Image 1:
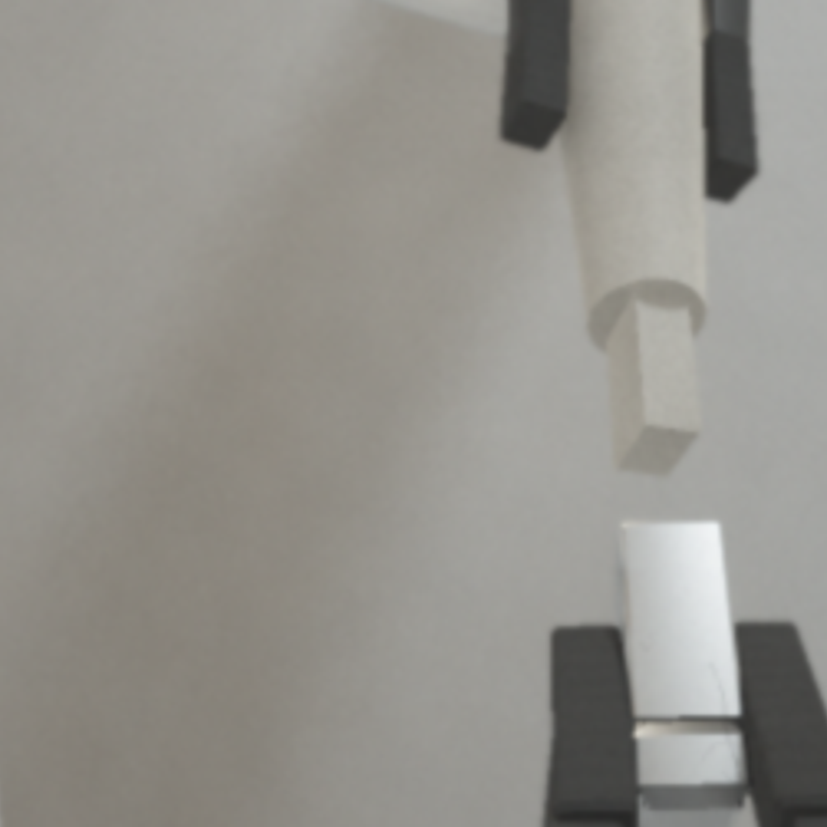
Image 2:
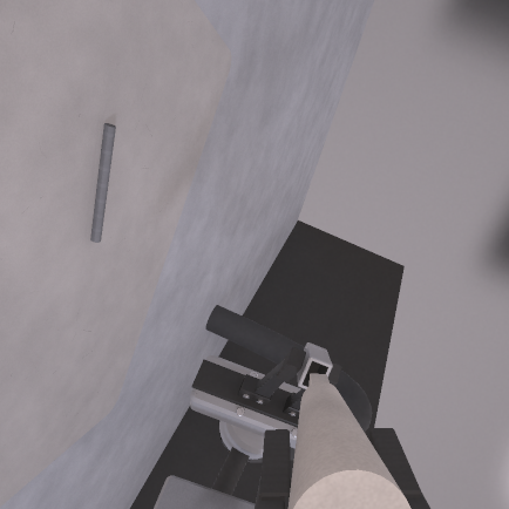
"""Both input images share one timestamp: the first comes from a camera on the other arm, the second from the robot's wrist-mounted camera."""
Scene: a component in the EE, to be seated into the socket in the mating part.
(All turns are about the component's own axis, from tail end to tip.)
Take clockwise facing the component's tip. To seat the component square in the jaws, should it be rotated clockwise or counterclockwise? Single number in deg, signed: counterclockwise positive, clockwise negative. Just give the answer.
-5

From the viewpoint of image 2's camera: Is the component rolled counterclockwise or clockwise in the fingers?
clockwise

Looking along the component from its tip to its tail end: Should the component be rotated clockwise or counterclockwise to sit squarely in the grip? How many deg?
clockwise, 5°
